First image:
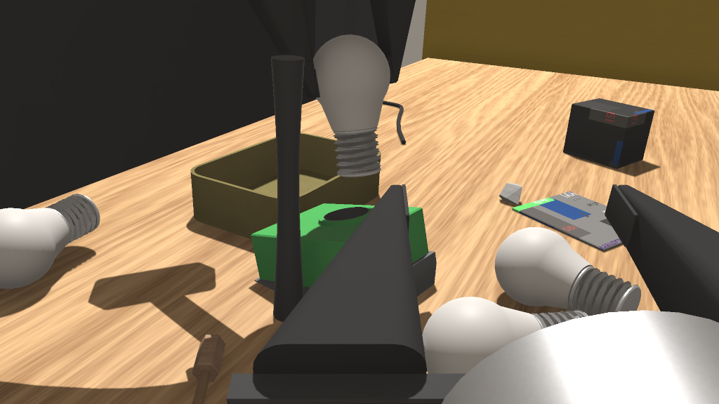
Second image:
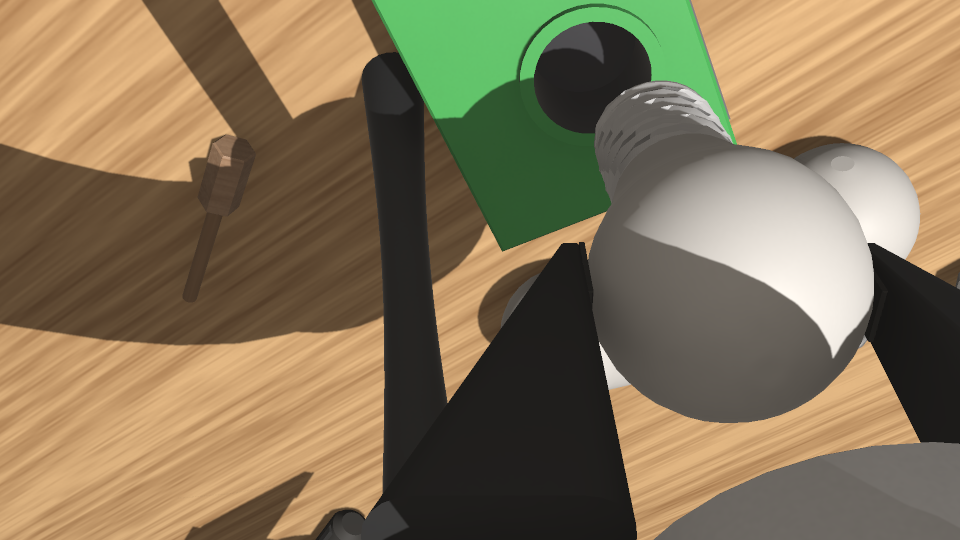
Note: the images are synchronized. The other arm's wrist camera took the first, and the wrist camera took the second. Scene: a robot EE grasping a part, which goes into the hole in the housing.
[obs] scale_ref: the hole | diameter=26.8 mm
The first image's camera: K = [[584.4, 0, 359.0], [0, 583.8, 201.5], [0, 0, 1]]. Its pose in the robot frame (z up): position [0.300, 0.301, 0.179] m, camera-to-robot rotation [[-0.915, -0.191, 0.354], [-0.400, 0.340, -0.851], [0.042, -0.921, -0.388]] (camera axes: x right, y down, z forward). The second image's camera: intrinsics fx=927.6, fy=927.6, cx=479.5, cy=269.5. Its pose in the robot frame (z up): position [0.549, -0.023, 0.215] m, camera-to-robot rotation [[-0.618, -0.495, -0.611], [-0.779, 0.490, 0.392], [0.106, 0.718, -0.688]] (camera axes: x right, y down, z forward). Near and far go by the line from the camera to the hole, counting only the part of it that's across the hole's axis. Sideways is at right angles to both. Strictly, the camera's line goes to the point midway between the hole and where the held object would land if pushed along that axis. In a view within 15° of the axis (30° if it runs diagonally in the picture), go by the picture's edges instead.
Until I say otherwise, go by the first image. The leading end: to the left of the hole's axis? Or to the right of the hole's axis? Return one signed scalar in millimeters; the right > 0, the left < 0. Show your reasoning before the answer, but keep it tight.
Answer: Leading end at (359, 172), hole at (346, 213)
Gap along the axis ≈ 22.2 mm
Pushed straight in, it lands at (365, 209)
Its miss has a component of 19.3 px to the right
Scale that way ≈ 1.72 px/mm
Offset = 19.3 / 1.72 = 11.2 mm
Answer: 11.2
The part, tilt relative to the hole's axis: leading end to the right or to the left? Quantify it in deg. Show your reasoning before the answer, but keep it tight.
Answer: Leading end at (359, 172)
50 mm back along its center line: (350, 84)
If it were straight, that would be at (344, 85)
The difference has a component of 5.8 px to the right
At about 1.81 px/mm, that's 5.8 / 1.81 = 3.2 mm
Its tail end leans asin(3.2 / 50) = 4° that way, so its leading end points to the left
Answer: 4° left
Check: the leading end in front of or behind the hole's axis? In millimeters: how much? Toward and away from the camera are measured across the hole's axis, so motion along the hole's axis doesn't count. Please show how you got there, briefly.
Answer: The first image: leading end at (359, 172), hole at (346, 213)
The second image: leading end at (653, 135), hole at (592, 79)
Let g be the gap along the axis, d the offset away from the first image's camera, and s the offset to the right in the first image
s ≈ 11.2 mm
In the first image it looks 21.7 mm out along the axis: 0.97 g + 0.25 d = 21.7
In the second image it looks 14.7 mm out along the axis: 0.38 g - 0.69 d + 0.62 s = 14.7
Solving: g = 22.1 mm, d = 0.9 mm
Answer: 0.9 mm behind
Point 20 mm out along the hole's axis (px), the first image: (340, 180)
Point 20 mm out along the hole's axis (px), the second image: (602, 114)
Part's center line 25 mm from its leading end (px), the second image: (681, 194)
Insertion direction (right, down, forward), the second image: [0.00, -0.54, 0.84]
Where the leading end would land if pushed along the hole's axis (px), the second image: (637, 94)
